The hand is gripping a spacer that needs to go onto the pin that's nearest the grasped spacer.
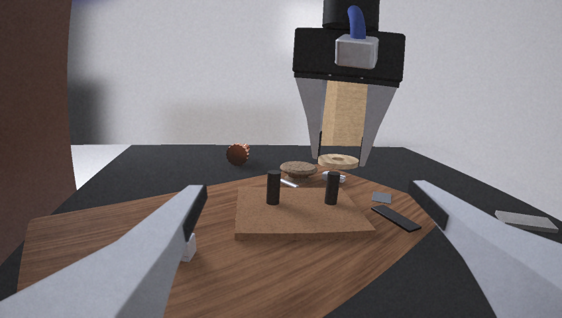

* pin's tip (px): [334, 173]
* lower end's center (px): [338, 163]
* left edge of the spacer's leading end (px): [318, 162]
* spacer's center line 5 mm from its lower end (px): [338, 159]
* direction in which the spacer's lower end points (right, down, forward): [-0.03, 0.97, 0.25]
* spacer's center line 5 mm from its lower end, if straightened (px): [338, 159]
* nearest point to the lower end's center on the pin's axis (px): [335, 163]
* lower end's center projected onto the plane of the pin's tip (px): [337, 173]

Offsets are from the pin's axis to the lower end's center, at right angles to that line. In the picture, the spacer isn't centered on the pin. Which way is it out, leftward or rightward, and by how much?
Rightward, 3.4 mm

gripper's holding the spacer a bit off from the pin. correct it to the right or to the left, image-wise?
to the left

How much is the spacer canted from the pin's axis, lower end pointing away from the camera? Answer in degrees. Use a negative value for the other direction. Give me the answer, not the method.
0
